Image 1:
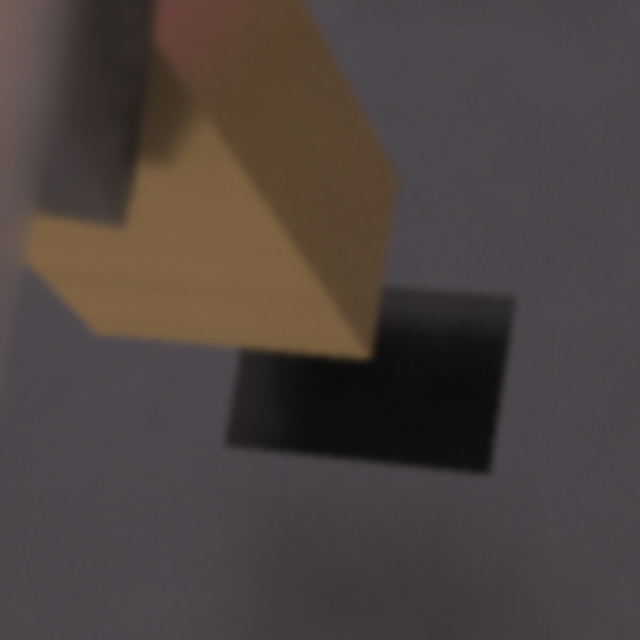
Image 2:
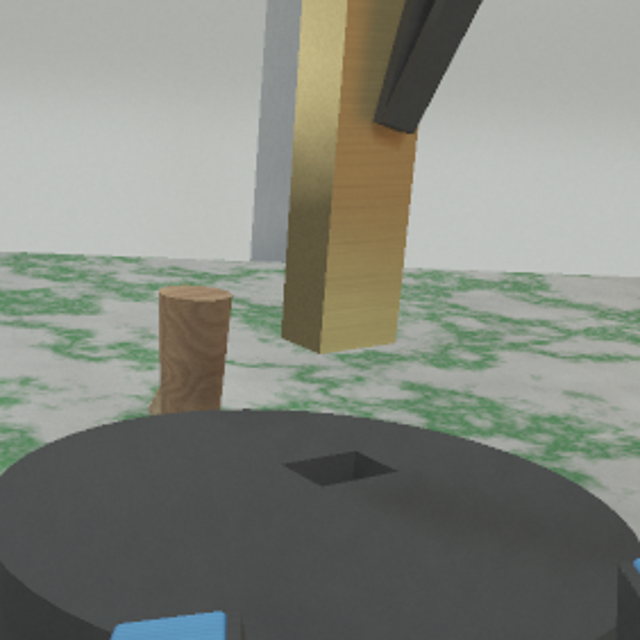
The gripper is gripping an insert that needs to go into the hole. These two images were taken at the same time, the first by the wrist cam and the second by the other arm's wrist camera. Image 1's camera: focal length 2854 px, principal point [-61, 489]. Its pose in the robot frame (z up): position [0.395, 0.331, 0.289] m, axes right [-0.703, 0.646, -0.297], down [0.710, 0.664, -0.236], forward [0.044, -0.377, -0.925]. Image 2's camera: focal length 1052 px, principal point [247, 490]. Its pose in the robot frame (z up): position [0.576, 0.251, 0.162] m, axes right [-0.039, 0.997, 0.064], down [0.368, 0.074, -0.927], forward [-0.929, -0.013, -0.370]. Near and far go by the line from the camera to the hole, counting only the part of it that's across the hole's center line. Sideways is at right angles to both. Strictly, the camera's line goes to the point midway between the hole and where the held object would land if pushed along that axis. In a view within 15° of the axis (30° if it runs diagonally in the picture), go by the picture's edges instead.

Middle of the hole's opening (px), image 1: [368, 372]
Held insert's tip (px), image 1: [245, 256]
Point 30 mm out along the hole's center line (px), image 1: [293, 242]
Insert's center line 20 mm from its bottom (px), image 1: [168, 152]
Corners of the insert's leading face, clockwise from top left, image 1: [126, 159], [398, 177], [370, 358], [96, 333]
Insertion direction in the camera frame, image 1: [0.30, 0.24, 0.93]
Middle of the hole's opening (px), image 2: [339, 467]
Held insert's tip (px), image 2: [338, 340]
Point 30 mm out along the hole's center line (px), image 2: [354, 321]
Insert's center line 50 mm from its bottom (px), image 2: [362, 56]
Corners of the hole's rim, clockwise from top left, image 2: [280, 464], [355, 450], [398, 471], [321, 486]
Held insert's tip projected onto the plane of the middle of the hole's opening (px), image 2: [325, 471]
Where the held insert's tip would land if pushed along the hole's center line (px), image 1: [317, 369]

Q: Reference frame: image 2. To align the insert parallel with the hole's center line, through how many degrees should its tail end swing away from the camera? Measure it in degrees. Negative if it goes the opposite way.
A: 1

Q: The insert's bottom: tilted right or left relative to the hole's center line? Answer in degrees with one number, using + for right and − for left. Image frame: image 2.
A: 1

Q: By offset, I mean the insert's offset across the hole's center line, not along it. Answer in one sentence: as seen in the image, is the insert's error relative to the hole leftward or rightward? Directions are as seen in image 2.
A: Its error is leftward.

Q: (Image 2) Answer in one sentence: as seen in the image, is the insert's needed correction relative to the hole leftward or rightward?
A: Its needed correction is rightward.

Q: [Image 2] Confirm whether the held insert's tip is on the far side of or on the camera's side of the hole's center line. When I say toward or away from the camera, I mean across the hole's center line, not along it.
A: Camera's side

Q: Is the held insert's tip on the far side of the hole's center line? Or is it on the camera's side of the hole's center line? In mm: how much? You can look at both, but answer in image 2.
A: Camera's side, 2.6 mm

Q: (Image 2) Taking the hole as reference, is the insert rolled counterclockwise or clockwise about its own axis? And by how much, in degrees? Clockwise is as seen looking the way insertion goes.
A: 0°

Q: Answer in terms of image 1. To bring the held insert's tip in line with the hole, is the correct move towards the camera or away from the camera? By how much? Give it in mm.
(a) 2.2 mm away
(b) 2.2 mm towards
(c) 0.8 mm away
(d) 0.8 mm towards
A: b

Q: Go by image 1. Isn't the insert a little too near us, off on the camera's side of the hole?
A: No
